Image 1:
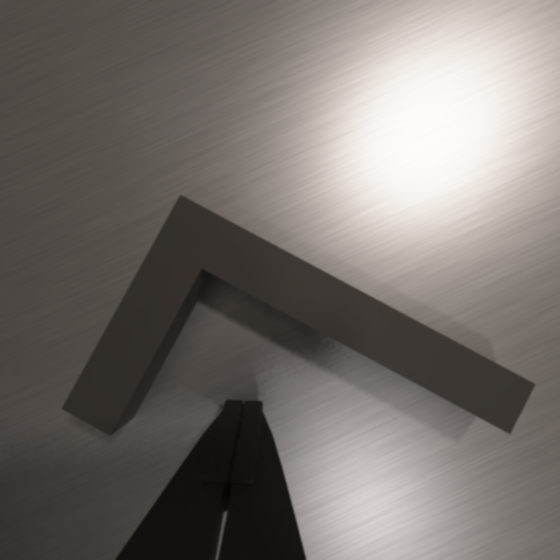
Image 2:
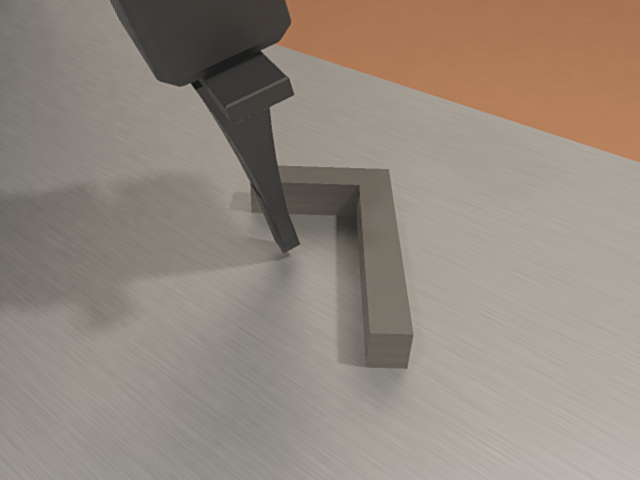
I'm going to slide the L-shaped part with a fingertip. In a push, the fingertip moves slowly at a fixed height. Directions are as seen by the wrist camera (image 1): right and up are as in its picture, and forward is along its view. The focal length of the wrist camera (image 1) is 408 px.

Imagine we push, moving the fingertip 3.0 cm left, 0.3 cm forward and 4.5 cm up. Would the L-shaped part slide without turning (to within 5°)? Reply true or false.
false

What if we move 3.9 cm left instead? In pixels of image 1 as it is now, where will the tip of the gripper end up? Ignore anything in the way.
(110, 412)

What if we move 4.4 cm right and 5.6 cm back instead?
(499, 530)

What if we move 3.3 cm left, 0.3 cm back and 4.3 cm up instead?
(125, 264)

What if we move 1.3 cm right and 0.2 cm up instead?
(289, 404)
